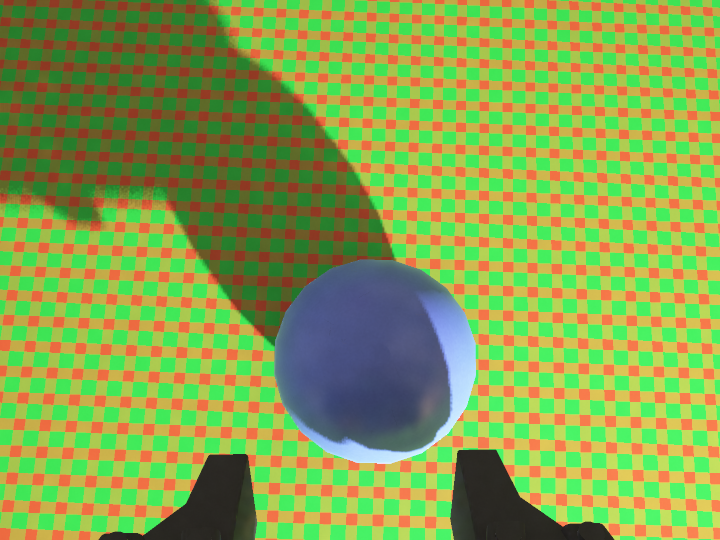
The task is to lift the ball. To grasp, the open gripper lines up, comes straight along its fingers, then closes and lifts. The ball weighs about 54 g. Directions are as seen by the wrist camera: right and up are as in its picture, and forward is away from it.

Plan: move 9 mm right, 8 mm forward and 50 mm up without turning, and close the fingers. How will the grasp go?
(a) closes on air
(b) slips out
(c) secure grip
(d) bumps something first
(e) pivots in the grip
b

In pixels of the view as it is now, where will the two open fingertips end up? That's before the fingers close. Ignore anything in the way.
(296, 265) and (485, 262)

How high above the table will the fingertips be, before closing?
56 mm

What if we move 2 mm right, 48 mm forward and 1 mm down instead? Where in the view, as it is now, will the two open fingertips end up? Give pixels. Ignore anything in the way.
(288, 436) and (436, 433)

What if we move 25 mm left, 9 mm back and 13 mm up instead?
(124, 443) and (340, 439)
